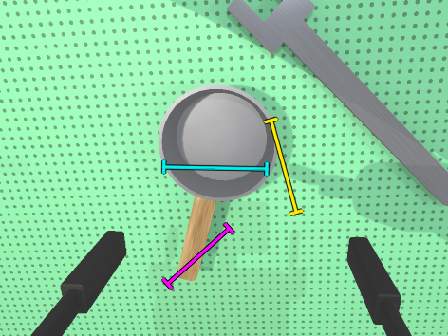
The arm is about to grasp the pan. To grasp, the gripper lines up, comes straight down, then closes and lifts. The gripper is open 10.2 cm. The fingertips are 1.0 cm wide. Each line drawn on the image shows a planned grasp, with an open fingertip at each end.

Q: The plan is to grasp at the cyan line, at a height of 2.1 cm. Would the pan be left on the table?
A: Yes
